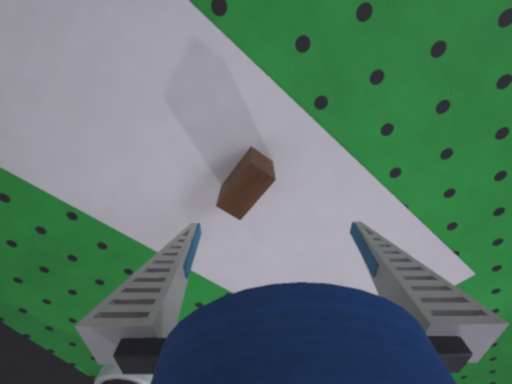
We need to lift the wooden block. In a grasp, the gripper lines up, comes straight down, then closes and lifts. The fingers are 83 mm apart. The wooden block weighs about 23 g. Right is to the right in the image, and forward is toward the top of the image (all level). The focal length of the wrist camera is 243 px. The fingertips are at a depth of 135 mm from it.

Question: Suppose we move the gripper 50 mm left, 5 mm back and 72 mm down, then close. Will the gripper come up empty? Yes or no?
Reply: Yes

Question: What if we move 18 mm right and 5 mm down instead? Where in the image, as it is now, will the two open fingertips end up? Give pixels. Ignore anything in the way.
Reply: (234, 222) and (379, 221)

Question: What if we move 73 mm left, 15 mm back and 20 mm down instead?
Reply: (99, 228) and (225, 227)

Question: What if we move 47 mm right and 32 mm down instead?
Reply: (279, 198) and (403, 197)

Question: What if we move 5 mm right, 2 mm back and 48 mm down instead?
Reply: (221, 189) and (335, 188)

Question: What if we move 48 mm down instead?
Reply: (213, 187) and (328, 186)

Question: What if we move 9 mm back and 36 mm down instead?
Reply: (212, 206) and (330, 205)

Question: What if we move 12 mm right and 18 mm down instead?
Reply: (225, 210) and (359, 209)

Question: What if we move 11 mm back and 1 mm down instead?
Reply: (203, 242) and (346, 241)
